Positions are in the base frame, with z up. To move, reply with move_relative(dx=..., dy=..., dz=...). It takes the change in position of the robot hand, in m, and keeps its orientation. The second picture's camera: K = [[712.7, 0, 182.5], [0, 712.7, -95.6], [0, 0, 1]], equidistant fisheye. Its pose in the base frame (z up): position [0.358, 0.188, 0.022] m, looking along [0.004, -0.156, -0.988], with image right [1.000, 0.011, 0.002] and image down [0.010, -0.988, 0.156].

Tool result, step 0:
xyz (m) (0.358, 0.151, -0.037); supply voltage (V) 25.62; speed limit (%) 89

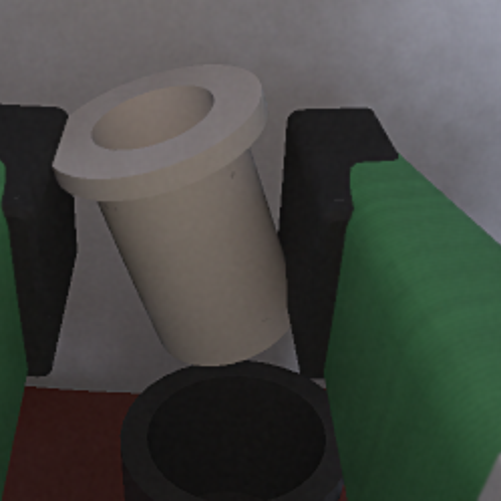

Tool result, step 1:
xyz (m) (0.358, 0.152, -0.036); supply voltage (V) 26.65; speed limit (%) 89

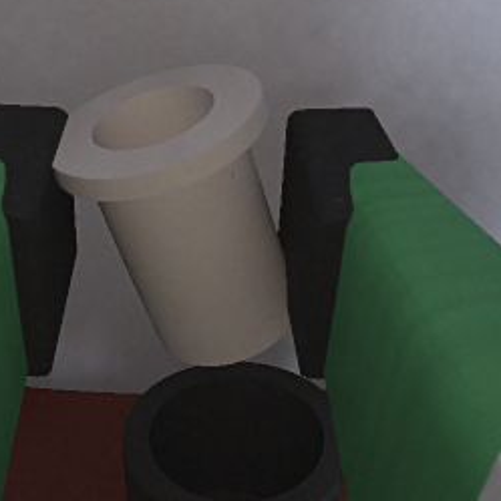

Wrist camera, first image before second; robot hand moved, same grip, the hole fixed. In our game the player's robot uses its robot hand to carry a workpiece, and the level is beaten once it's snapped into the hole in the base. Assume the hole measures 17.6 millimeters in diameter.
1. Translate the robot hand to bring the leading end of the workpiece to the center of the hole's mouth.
move_relative(dx=0.001, dy=-0.014, dz=0.005)
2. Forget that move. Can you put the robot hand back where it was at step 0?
move_relative(dx=0.000, dy=-0.001, dz=-0.001)
